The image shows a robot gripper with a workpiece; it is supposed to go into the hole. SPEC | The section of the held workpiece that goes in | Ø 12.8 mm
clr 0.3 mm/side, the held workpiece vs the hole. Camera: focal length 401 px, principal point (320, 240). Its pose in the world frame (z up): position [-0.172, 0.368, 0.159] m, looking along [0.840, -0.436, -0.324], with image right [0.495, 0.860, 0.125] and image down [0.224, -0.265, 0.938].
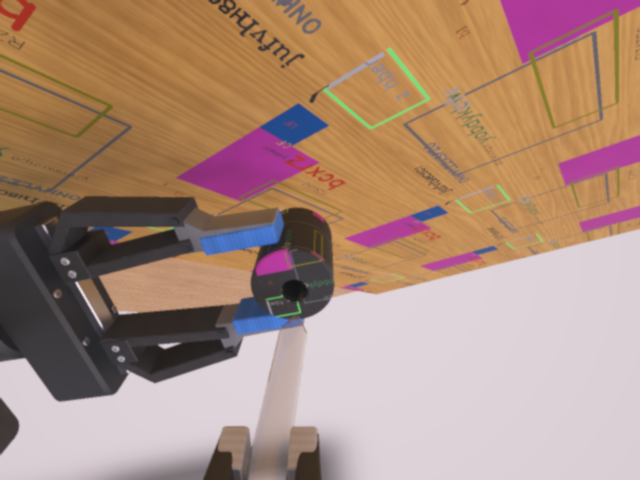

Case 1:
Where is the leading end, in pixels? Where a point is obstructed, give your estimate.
(296, 318)
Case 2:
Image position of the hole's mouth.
(294, 291)
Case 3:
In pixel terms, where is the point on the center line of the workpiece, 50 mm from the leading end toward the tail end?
(280, 403)
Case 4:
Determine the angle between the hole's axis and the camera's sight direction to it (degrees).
34 deg
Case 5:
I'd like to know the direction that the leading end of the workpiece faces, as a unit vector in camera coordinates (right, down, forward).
[0.06, -0.45, 0.89]
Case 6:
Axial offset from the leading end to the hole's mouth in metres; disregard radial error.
0.0191 m
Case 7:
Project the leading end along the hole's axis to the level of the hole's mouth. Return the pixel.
(298, 295)
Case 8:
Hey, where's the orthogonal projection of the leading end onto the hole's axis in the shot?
(291, 314)
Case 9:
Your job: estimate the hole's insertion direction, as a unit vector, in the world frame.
[0.66, -0.27, -0.70]
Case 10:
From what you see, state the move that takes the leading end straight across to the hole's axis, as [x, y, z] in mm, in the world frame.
[-2.2, -0.8, -1.7]
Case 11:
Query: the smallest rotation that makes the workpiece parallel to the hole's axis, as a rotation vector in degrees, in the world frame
[-2, 1, -2]
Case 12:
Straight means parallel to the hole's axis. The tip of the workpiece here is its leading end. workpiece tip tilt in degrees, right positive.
3
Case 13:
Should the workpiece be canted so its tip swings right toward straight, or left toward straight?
Left
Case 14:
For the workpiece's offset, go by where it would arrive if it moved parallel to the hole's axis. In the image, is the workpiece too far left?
No
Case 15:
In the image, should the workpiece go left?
Yes
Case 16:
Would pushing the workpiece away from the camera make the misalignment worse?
Yes
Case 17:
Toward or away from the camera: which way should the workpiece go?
Toward the camera
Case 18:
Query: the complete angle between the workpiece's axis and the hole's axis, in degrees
3 deg
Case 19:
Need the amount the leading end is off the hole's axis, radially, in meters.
0.0029 m
